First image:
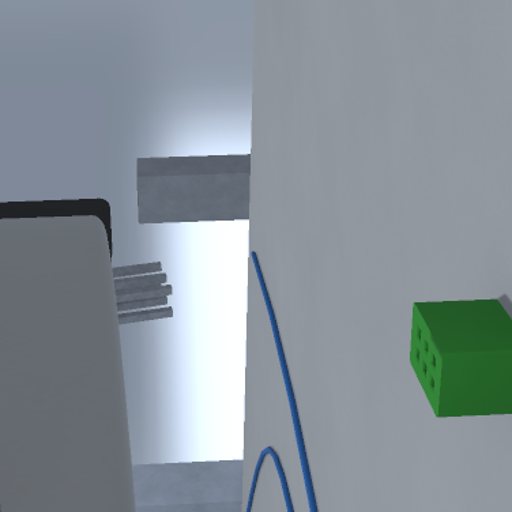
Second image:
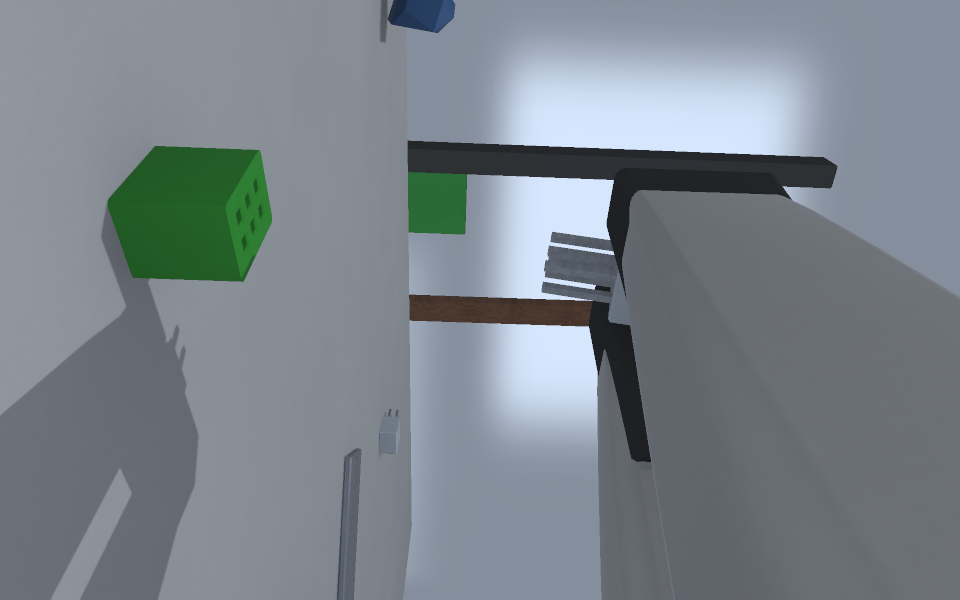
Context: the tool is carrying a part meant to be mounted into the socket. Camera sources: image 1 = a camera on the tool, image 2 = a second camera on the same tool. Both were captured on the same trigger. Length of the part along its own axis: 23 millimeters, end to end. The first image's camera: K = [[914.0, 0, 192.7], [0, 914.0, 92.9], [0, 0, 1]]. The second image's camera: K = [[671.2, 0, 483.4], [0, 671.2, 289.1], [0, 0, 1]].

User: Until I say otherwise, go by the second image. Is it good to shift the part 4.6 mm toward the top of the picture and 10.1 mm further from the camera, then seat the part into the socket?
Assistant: Not yet. That move goes the wrong way. Swing the part's tail end 6.4° toward the top of the picture and 9.3° further from the camera, pivoting on its leading end. Move the part 4.6 mm toward the top of the picture and 10.1 mm nearer to the camera. Then guide it straight in.
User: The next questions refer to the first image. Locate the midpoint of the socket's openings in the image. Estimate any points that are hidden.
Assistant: [425, 357]
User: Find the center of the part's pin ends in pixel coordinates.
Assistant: [166, 288]
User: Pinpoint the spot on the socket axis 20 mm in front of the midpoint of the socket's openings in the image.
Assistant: [285, 364]
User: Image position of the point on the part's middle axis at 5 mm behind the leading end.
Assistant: [132, 293]
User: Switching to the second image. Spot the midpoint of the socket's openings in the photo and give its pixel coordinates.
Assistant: [251, 214]
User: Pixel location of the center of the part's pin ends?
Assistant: [546, 261]
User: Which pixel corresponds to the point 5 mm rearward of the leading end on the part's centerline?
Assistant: [583, 267]
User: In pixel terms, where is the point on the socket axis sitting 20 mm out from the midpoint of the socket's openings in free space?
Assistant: [420, 220]
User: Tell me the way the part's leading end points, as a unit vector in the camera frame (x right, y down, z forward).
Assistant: [-0.98, -0.16, 0.13]
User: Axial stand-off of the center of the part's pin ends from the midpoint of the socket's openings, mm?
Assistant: 36.4 mm
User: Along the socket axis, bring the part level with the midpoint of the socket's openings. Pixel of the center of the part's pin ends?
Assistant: [275, 251]
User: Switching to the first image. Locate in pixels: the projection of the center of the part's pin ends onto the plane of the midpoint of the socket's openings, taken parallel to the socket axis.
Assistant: [416, 278]
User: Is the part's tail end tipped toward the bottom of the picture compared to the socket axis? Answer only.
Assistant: Yes
